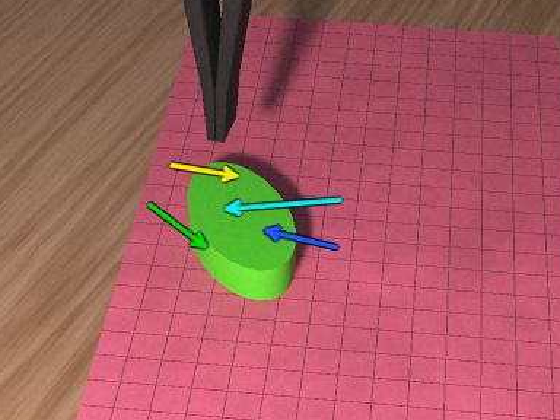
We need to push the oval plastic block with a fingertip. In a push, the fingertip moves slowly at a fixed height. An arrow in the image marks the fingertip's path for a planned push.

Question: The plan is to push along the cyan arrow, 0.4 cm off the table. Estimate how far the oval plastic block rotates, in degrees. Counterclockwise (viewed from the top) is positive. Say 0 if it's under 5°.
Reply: 37
